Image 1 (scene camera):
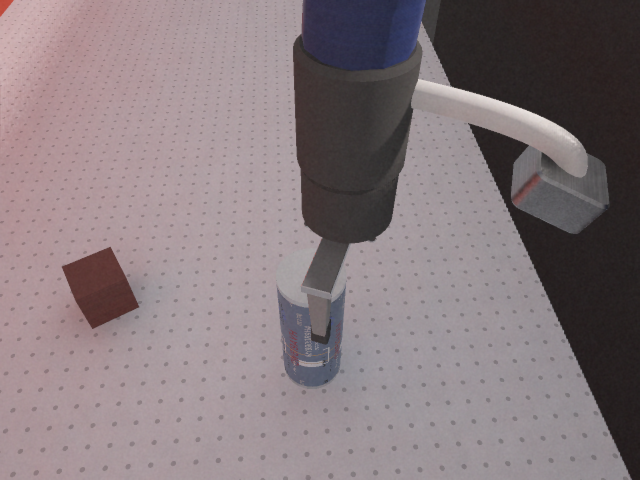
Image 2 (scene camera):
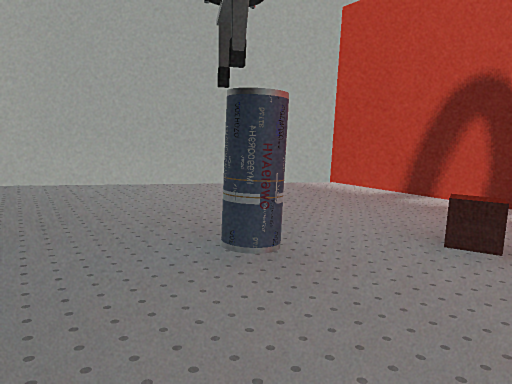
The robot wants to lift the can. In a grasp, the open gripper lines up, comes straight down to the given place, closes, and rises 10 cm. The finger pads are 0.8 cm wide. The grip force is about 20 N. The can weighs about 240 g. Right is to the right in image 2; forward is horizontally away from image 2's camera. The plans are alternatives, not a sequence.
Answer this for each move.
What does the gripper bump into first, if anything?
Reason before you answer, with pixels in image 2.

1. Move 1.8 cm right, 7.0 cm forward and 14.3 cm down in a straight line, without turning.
Path of the gripper's tip: (229, 78) to (244, 227)
Height above the table: 14.4 cm to 0.1 cm
After 5.1 cm, a finger hits the can at (249, 109).
Answer: The can

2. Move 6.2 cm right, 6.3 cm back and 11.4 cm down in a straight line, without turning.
Path of the gripper's tip: (229, 78) to (302, 230)
Height above the table: 14.4 cm to 3.0 cm
After 4.9 cm, a finger hits the can at (248, 107).
Answer: The can

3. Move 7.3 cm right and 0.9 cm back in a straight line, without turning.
Path of the gripper's tip: (229, 78) to (317, 81)
Height above the table: 14.4 cm to 14.4 cm
Nothing is in the way.
Answer: Nothing

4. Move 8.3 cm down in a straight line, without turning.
Path of the gripper's tip: (229, 78) to (225, 175)
Height above the table: 14.4 cm to 6.2 cm
After 7.1 cm, the body of the gripper hits the can at (227, 90).
Answer: The can
